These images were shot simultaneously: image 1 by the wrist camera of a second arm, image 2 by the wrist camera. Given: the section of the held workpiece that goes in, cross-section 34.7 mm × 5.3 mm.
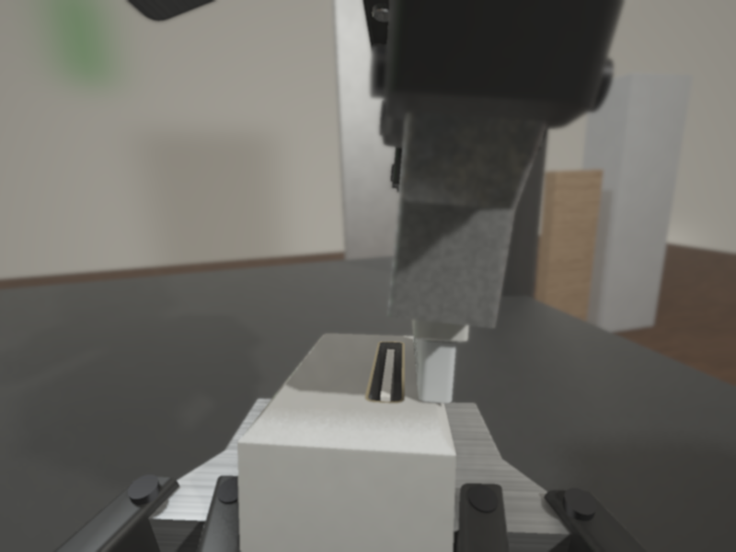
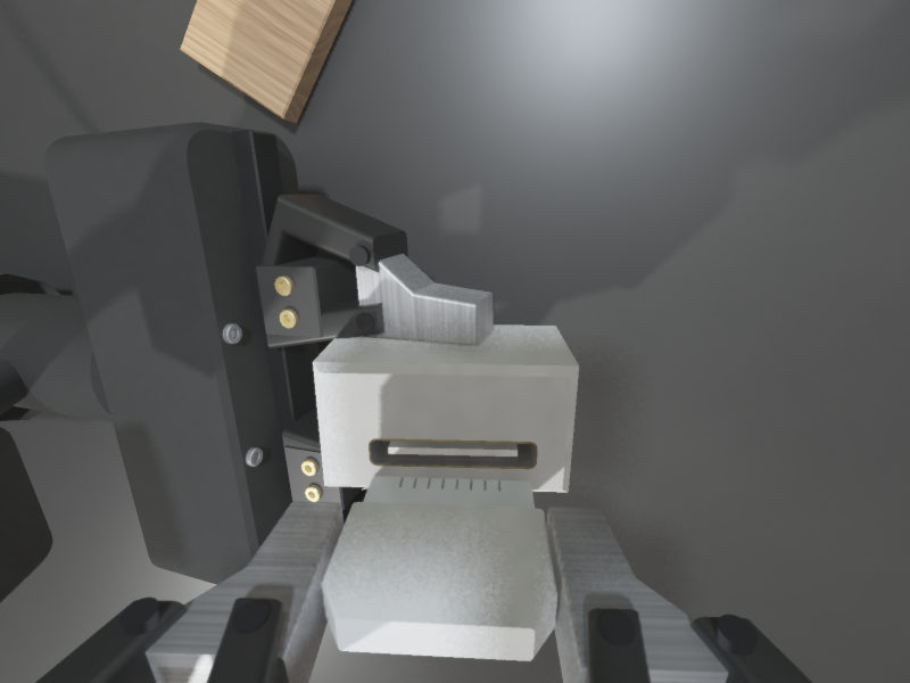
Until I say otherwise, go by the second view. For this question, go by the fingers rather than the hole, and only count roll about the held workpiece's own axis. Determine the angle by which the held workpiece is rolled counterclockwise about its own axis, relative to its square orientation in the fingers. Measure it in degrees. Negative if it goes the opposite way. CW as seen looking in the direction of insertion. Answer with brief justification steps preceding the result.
Across its leading end, its midline runs from [372, 485] to [531, 490]
Square in the fingers, that would run from [372, 485] to [531, 490]
So it's rolled about 0°
Answer: 0

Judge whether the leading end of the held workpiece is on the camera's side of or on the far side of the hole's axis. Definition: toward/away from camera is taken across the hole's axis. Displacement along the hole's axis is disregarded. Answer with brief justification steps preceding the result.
The second view: leading end at [450, 488], hole at [452, 453]
The first view: leading end at [428, 364], hole at [388, 365]
Let g be the gap along the axis, d the offset away from the second view's camera, and s the offset to the right in the second view
s ≈ 0.3 mm
In the second view it looks 7.3 mm out along the axis: 0.51 g + 0.86 d = 7.3
In the first view it looks 0.4 mm out along the axis: 0.94 g - 0.03 d + 0.33 s = 0.4
Solving: g = 0.6 mm, d = 8.1 mm
Answer: far side

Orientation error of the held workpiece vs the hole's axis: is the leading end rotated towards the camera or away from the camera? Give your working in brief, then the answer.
Leading end at [450, 488]
30 mm back along its center line: [437, 605]
If it were straight, that would be at [441, 600]
The difference has a component of 5.5 px away from the camera
At about 4.94 px/mm, that's 5.5 / 4.94 = 1.1 mm
Its back end leans asin(1.1 / 30) = 2° that way, so its leading end points towards the camera
Answer: towards

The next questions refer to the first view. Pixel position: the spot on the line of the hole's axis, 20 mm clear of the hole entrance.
[390, 269]

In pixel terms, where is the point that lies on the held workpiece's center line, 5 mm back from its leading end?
[429, 341]

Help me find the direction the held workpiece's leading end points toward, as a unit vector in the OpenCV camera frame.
[-0.04, 0.99, 0.14]

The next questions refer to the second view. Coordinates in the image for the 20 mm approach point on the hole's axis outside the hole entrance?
[447, 514]

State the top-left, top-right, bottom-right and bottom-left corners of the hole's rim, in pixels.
[370, 440], [535, 443], [534, 467], [371, 463]

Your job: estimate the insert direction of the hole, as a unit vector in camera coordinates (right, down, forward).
[0.04, -0.30, 0.95]

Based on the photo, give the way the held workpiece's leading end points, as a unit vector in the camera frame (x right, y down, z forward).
[0.06, -0.34, 0.94]

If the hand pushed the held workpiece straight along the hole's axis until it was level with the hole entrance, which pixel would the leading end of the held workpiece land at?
[451, 486]

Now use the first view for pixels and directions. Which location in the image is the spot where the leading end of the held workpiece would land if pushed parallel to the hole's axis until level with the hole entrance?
[428, 367]
